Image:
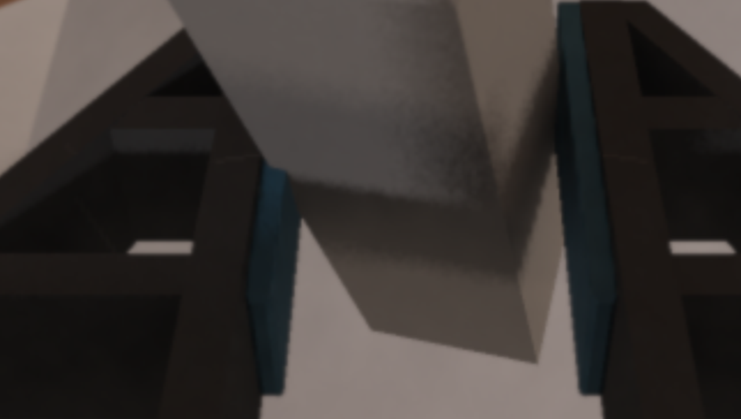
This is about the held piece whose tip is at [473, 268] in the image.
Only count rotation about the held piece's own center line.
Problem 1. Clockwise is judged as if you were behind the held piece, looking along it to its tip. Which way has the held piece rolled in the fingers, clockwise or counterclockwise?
clockwise
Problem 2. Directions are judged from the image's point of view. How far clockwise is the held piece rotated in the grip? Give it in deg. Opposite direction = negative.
13.7
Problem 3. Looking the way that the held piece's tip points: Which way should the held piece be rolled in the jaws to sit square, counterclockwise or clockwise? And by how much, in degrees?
13.7 degrees counterclockwise
